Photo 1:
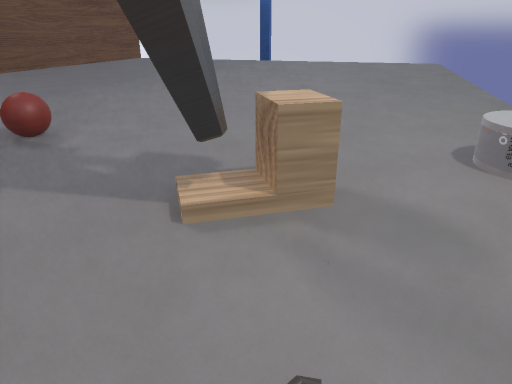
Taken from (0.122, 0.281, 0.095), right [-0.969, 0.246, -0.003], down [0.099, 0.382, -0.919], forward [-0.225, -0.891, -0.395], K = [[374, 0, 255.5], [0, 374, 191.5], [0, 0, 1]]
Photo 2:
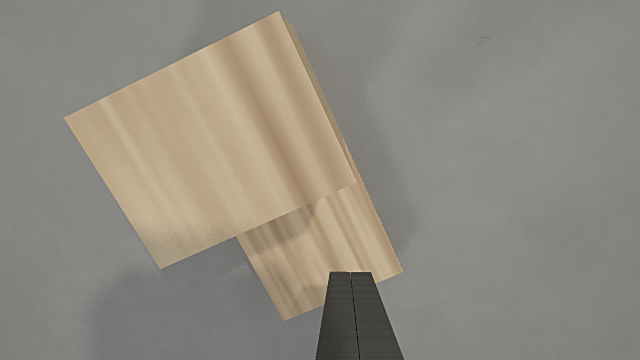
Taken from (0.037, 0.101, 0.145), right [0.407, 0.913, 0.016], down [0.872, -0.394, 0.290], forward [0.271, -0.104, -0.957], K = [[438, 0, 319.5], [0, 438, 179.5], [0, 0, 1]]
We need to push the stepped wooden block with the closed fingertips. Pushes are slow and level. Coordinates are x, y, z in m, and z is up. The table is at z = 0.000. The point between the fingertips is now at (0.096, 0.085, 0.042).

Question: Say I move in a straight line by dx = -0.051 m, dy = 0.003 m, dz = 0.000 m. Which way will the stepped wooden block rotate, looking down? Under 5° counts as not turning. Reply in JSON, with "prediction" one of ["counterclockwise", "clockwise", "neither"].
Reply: {"prediction": "counterclockwise"}

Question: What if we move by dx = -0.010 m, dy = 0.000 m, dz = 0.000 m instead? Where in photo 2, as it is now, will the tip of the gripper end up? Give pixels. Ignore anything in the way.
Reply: (332, 254)

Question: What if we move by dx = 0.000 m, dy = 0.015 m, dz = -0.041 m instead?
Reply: (378, 210)
